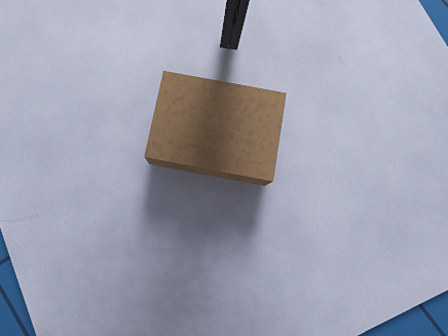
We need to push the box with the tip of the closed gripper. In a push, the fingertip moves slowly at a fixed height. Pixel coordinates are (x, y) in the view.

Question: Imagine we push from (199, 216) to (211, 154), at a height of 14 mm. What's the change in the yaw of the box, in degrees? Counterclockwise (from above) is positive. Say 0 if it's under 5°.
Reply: 0
